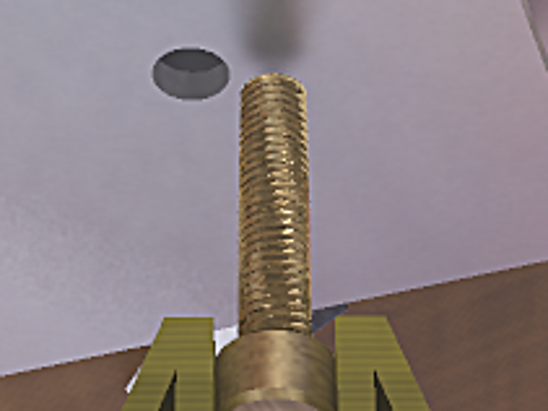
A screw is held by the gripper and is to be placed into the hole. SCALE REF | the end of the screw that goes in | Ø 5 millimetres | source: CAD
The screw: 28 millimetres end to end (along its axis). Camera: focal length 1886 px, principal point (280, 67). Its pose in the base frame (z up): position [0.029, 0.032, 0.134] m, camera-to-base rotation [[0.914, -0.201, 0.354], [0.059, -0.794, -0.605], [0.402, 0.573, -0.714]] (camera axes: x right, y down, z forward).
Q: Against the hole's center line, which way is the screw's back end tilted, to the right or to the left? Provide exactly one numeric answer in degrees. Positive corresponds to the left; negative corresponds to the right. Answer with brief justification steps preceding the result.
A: Leading end at (273, 94)
20 mm back along its center line: (274, 324)
If it were straight, that would be at (274, 324)
The difference has a component of 0.0 px to the right
At about 15.32 px/mm, that's 0.0 / 15.32 = 0.0 mm
Its back end leans asin(0.0 / 20) = 0° that way
Final answer: 0
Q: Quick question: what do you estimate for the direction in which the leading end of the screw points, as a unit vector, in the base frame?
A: [0.38, 0.18, -0.91]
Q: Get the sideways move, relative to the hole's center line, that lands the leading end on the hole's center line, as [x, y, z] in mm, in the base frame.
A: [-5.5, -0.8, -2.5]
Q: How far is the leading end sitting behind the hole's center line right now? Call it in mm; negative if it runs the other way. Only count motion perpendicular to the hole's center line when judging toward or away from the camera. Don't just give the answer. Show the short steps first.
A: Leading end at (273, 94), hole at (191, 74)
Gap along the axis ≈ 2.4 mm
Pushed straight in, it lands at (273, 69)
Its miss has a component of 5.7 px toward the viewer
Scale that way ≈ 9.18 px/mm
Offset = 5.7 / 9.18 = 0.6 mm
Final answer: -0.6
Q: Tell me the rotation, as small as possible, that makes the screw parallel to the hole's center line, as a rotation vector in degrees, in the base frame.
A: [0, 0, 0]
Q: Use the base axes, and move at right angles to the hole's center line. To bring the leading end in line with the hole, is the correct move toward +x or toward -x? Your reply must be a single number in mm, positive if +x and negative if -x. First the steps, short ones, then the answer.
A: Move to the right ≈ -6.0 mm, along [0.92, 0.03, 0.39]
Move away from the viewer ≈ 0.6 mm, along [0.10, -0.98, -0.15]
x: -6.0 × 0.92 + 0.6 × 0.1 = -5.5 mm
Final answer: -5.5
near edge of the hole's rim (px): (190, 47)
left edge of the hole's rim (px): (151, 74)
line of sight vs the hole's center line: 48°
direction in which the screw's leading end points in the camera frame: [-0.01, -0.74, 0.67]
